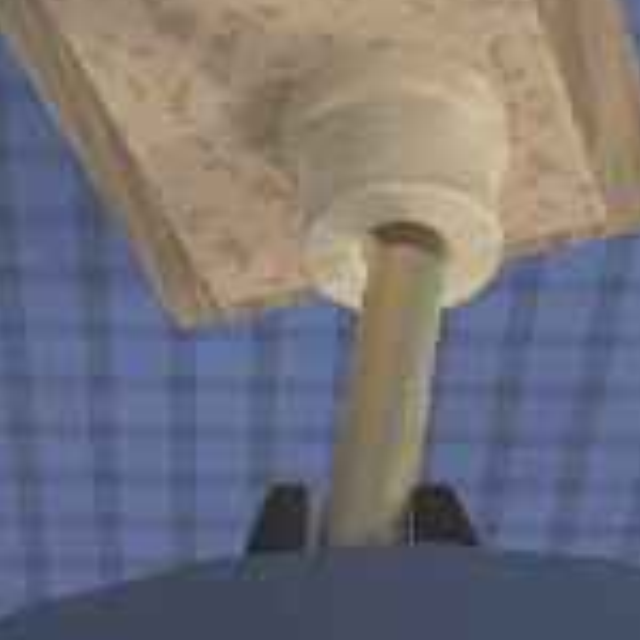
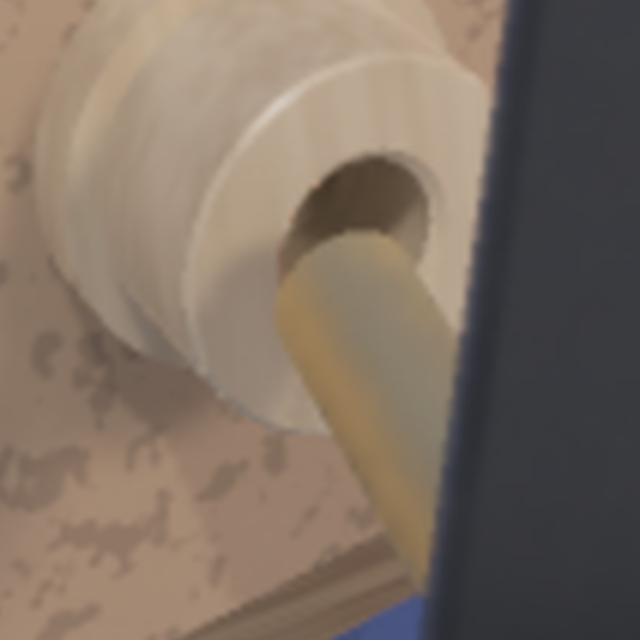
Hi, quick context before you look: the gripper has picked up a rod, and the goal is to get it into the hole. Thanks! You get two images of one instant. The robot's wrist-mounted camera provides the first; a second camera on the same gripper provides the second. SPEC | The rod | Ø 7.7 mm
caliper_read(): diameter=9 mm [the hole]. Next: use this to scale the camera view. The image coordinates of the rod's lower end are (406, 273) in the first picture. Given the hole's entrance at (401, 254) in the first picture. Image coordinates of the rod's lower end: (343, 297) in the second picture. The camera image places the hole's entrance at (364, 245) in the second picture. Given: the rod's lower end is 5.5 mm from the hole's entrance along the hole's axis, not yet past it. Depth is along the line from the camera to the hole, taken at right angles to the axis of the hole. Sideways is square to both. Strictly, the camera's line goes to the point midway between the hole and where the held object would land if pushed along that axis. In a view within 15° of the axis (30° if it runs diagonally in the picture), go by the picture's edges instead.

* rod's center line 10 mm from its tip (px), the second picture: (419, 425)
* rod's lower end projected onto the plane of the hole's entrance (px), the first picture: (403, 227)
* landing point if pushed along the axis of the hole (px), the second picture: (296, 251)
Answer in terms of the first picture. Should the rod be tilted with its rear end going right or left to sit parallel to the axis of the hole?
right
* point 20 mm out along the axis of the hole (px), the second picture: (558, 424)
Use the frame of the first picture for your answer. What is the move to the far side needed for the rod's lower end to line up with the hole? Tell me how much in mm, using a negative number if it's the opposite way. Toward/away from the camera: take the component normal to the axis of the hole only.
4.2
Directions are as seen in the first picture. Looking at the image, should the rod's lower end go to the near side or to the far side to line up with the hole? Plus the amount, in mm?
far side, 4.2 mm
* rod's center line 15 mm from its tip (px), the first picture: (384, 406)
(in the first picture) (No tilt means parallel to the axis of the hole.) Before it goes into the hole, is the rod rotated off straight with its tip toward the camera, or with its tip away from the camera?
It's rotated with its tip away from the camera.
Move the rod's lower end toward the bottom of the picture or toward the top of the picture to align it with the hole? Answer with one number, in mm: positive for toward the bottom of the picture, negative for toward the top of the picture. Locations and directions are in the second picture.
-2.6
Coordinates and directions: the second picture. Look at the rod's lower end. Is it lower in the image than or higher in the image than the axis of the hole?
lower
